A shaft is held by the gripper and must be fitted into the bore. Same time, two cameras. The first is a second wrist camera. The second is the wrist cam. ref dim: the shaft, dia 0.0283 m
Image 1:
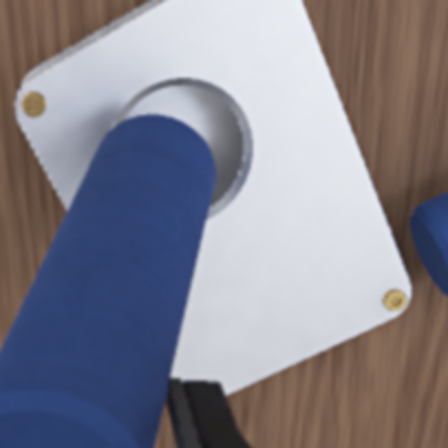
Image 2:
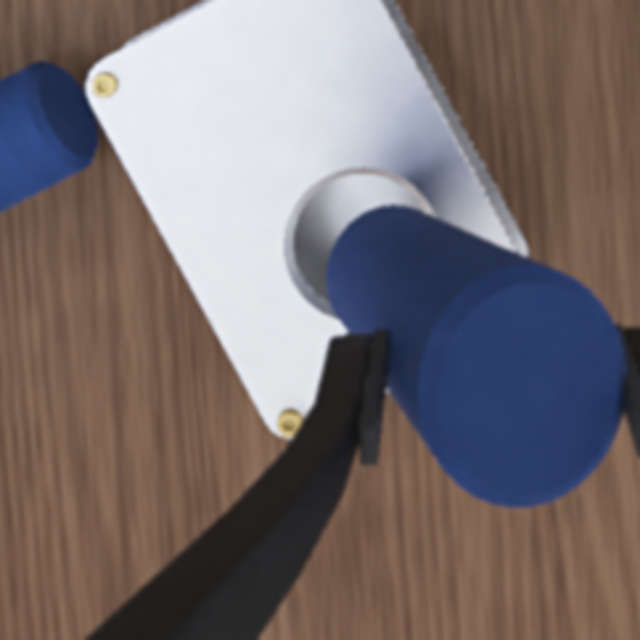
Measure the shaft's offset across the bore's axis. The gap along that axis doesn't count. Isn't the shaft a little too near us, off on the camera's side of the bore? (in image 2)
Yes
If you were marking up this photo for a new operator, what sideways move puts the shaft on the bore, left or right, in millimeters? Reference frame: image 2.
Left, 7.2 mm
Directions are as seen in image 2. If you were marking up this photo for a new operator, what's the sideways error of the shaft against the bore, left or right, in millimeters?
Right, 7.2 mm
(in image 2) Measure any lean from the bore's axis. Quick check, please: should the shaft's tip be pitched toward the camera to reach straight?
Yes
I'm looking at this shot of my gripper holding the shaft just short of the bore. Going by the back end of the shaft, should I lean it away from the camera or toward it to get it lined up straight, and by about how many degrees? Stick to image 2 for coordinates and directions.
Away from the camera, 17°
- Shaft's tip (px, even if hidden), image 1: (155, 169)
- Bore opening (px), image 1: (179, 155)
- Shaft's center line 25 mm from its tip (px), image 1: (136, 223)
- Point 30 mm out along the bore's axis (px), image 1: (196, 182)
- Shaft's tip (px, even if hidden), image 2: (389, 271)
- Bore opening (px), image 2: (361, 245)
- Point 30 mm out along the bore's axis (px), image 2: (348, 305)
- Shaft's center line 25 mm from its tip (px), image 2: (413, 291)
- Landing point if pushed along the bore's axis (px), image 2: (393, 244)
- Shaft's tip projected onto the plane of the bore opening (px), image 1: (149, 156)
